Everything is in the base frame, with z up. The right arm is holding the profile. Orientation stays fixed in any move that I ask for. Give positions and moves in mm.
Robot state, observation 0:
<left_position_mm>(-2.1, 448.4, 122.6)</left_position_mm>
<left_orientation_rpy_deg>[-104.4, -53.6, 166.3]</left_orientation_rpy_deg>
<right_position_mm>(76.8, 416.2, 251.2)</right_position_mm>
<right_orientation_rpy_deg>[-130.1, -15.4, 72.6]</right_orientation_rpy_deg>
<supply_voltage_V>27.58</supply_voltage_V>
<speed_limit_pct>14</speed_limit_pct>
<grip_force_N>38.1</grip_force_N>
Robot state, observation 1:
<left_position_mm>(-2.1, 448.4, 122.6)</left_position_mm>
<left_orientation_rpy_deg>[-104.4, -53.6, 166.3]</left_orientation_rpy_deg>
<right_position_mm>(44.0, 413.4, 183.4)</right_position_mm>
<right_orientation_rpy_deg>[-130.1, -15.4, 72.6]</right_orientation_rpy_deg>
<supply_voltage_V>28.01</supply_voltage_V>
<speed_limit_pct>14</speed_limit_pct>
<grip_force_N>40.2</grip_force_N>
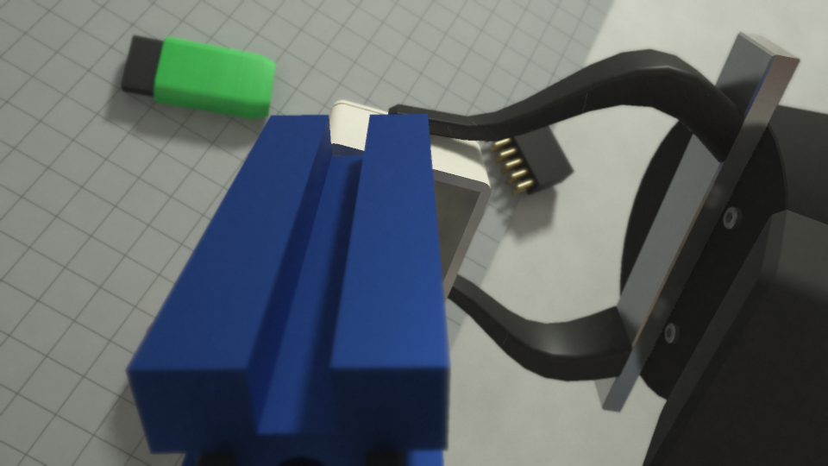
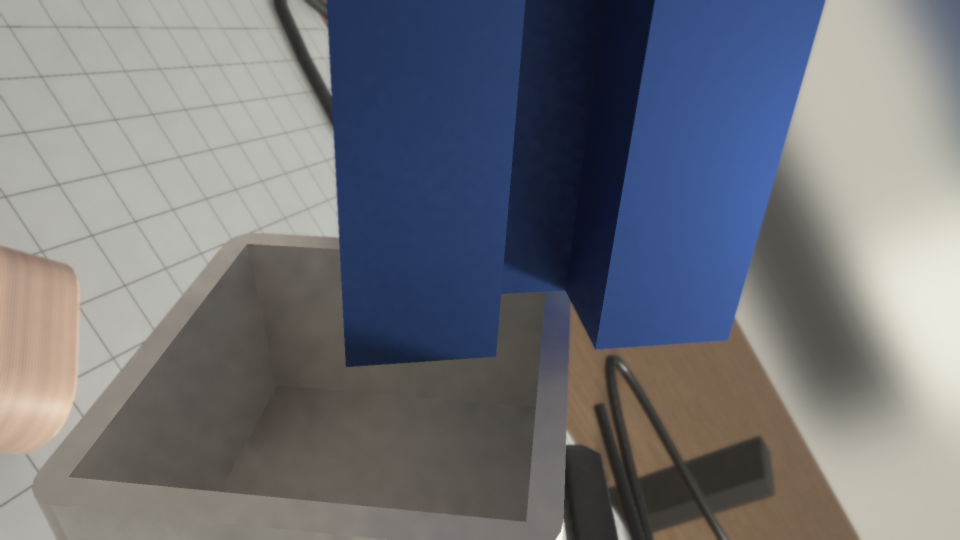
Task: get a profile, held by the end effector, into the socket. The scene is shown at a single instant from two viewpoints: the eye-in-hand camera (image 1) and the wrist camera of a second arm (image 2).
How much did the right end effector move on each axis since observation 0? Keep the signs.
(-32.8, -2.8, -67.8)
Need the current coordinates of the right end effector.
(44.0, 413.4, 183.4)
